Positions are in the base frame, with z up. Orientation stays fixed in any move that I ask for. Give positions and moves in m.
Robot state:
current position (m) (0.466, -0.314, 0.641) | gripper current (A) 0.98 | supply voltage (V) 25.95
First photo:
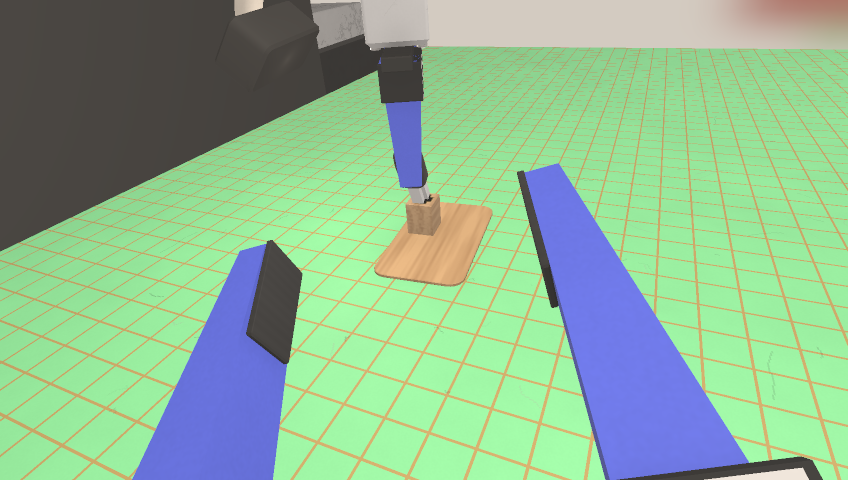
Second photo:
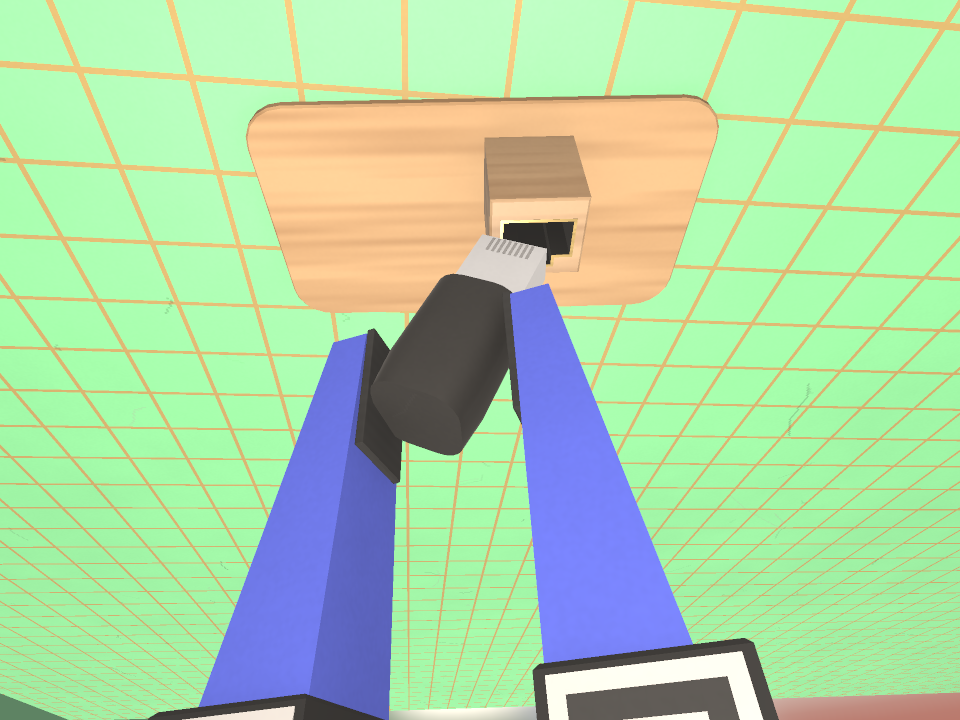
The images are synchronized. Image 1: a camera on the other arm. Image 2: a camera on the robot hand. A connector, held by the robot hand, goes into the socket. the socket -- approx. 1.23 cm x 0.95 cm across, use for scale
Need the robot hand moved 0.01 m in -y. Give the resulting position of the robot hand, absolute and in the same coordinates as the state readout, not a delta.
(0.466, -0.324, 0.641)
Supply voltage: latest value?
25.95 V
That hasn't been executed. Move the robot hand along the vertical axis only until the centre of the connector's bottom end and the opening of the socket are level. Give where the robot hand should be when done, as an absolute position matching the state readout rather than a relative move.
(0.466, -0.314, 0.637)
